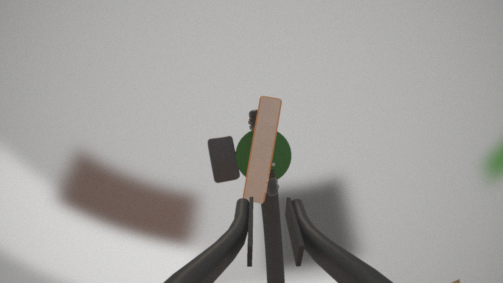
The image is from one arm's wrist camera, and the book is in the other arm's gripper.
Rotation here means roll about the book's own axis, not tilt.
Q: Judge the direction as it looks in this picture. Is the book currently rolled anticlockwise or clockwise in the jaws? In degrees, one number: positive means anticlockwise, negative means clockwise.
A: -24

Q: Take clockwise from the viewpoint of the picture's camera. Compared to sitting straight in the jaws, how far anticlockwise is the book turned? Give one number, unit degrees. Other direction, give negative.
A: -24

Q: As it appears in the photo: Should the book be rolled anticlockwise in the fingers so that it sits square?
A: Yes
